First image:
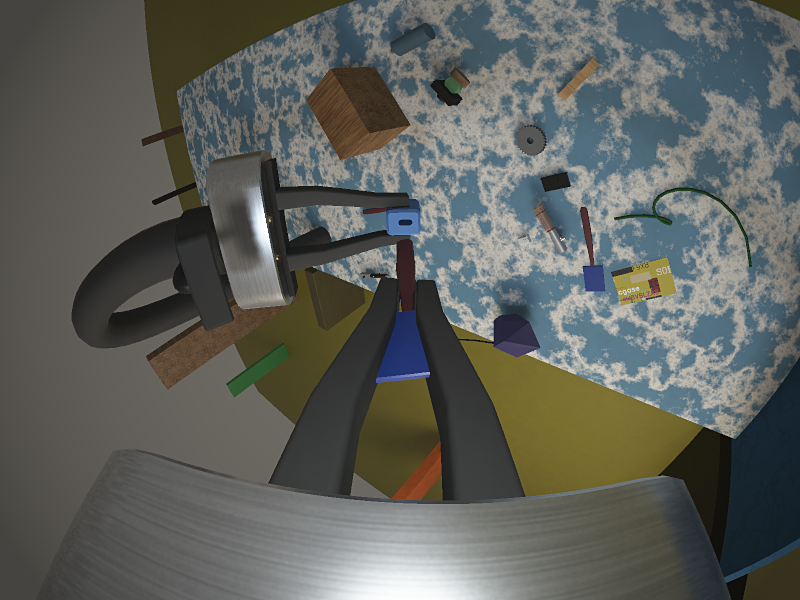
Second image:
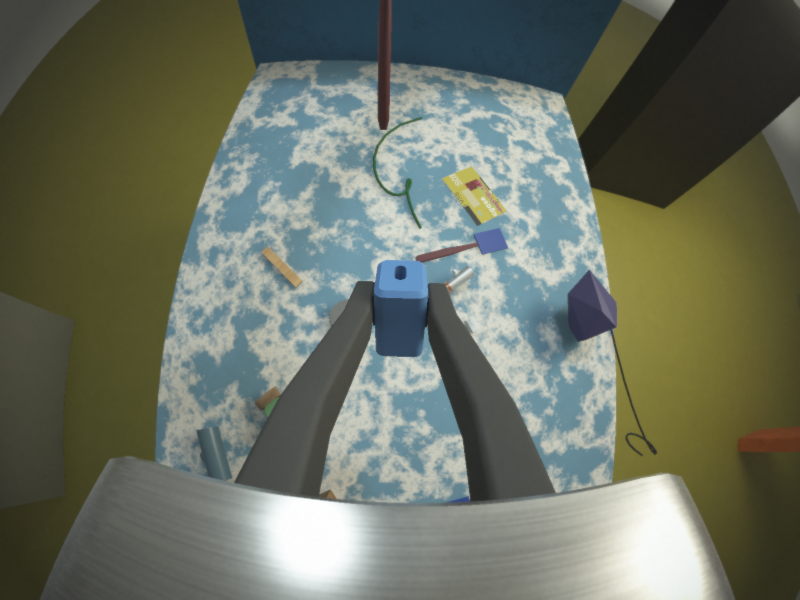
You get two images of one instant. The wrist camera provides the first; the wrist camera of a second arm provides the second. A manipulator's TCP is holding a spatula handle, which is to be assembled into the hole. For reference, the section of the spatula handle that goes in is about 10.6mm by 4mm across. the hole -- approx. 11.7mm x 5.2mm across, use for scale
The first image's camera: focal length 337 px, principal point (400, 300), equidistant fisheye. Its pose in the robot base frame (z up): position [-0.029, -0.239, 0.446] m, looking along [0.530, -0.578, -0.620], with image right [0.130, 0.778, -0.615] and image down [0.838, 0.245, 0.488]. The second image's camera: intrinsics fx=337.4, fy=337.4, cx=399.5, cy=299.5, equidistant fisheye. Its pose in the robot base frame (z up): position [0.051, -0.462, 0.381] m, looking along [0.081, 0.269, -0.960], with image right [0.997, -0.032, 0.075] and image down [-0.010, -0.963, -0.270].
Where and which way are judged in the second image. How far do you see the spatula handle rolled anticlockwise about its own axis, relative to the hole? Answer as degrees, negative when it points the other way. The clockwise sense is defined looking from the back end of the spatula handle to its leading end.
+6
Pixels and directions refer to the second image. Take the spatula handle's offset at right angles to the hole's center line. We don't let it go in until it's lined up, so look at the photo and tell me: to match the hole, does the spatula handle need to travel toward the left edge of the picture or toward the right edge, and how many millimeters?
Toward the right edge, 7.7 mm
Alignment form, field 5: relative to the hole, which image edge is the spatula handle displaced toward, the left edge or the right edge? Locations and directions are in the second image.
Left edge
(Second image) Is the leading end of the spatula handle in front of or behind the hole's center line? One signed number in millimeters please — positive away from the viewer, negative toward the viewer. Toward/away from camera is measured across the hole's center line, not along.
+0.3
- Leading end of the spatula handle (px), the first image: (404, 241)
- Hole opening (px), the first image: (405, 222)
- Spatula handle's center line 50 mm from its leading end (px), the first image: (406, 276)
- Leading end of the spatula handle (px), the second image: (383, 129)
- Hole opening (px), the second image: (400, 272)
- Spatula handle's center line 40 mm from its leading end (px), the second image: (384, 23)
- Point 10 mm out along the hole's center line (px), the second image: (400, 252)
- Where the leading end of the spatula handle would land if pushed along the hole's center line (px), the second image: (383, 271)
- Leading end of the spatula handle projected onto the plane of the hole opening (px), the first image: (405, 213)
